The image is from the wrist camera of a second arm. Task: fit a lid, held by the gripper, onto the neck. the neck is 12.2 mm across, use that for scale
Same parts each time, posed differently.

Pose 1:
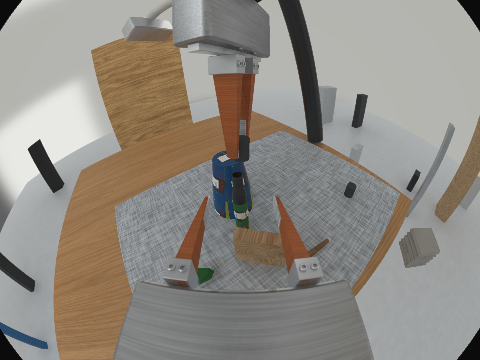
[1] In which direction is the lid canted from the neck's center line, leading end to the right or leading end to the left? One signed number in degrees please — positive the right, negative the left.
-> -4

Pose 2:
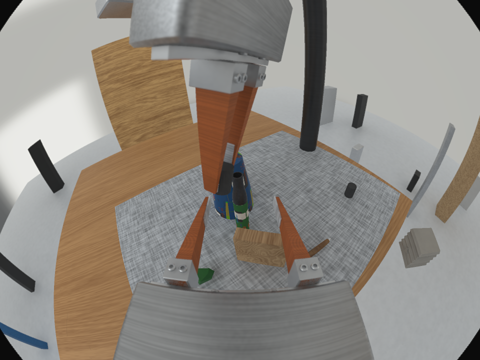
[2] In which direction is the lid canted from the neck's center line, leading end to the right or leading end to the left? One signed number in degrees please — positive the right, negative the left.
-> -14

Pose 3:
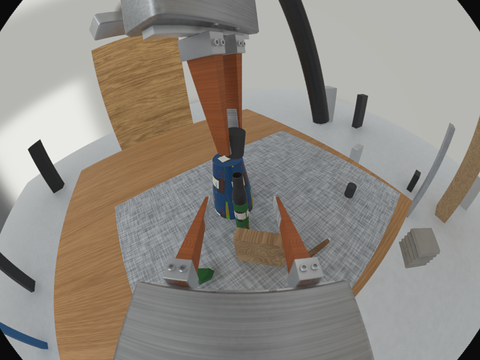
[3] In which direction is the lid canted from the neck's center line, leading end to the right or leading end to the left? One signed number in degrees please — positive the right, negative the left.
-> -8

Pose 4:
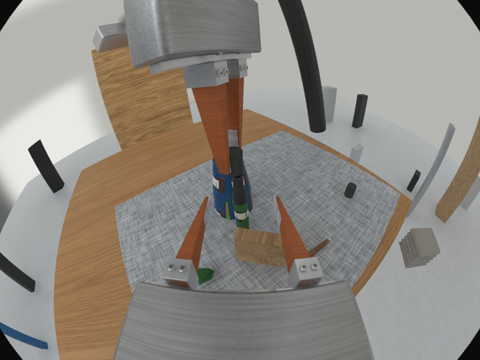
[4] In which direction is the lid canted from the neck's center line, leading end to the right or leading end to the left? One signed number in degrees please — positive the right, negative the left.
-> -3

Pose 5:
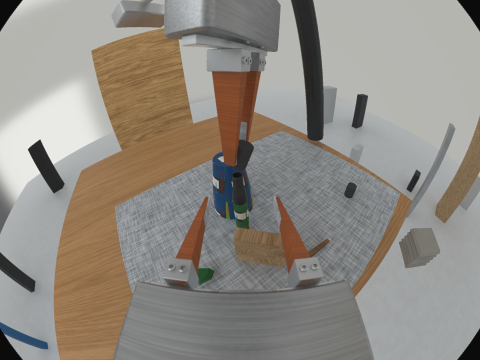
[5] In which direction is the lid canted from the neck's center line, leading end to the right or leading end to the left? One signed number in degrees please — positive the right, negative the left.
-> -21

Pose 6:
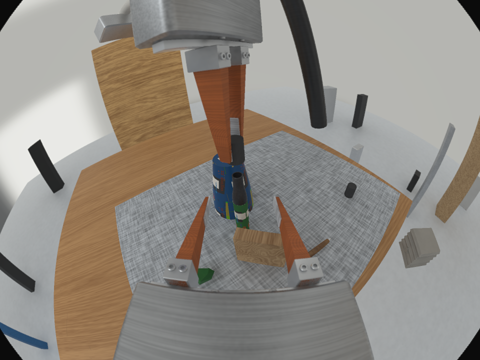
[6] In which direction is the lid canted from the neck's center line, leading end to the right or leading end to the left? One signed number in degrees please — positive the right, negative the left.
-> 0

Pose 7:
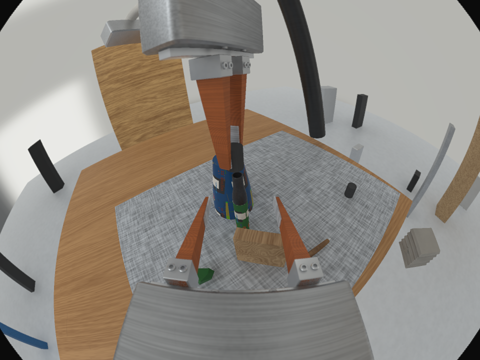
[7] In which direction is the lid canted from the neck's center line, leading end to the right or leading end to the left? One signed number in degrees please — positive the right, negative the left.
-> -1
